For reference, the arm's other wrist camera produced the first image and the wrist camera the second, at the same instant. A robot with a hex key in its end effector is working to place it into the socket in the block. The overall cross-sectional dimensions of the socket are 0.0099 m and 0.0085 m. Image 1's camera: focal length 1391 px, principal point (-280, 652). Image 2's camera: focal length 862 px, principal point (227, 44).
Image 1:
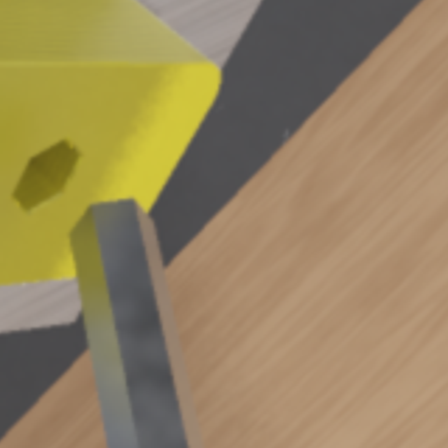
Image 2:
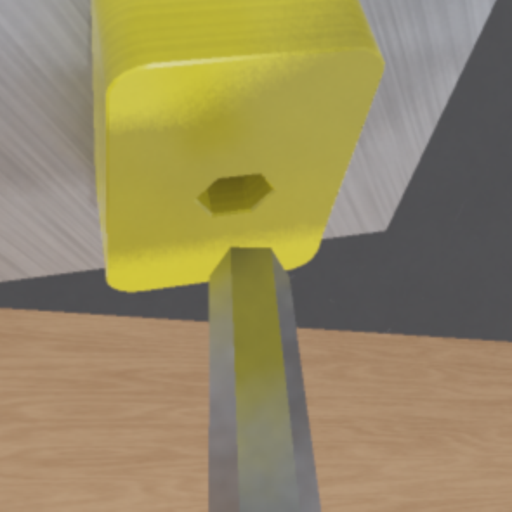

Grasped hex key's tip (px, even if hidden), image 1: (109, 224)
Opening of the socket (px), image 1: (47, 176)
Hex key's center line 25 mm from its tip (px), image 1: (144, 392)
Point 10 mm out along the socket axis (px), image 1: (100, 227)
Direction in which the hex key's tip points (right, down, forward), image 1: [-0.01, -0.87, 0.50]
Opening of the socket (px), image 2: (235, 195)
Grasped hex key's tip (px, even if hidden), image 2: (249, 273)
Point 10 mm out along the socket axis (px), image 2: (252, 269)
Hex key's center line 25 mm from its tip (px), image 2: (260, 440)
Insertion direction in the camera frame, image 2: [-0.20, -0.75, 0.64]
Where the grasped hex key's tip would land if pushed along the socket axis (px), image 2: (233, 204)
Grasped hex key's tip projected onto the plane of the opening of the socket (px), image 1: (59, 176)
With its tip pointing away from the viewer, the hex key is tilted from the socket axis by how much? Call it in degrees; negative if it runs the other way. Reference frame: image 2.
29
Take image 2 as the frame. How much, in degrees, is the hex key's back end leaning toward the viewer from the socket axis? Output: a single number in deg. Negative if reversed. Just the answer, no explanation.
29
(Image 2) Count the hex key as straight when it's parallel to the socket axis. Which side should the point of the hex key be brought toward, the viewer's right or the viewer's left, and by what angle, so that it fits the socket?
The viewer's left, 6°
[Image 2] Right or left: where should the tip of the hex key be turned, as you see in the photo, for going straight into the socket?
left
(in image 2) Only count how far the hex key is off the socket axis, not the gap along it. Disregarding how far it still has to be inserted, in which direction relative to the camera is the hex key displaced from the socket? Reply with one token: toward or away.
away
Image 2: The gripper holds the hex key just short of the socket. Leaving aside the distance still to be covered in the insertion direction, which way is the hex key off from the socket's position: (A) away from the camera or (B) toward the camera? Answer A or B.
A
